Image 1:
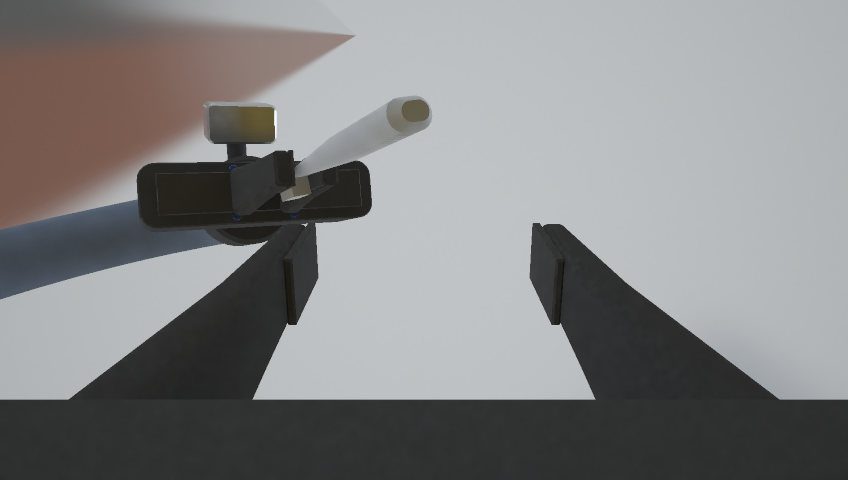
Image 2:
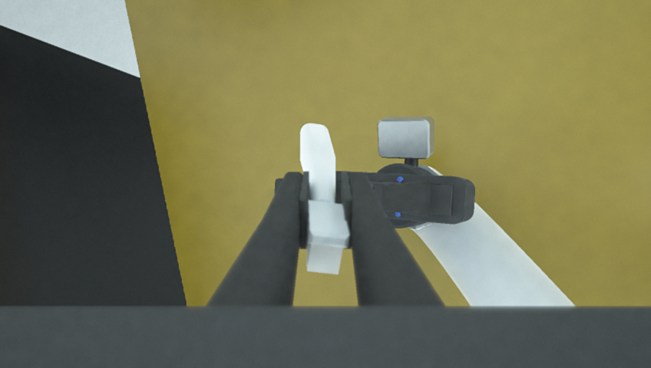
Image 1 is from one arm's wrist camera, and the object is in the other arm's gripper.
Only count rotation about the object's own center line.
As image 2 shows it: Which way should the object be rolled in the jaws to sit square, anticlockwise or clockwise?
anticlockwise
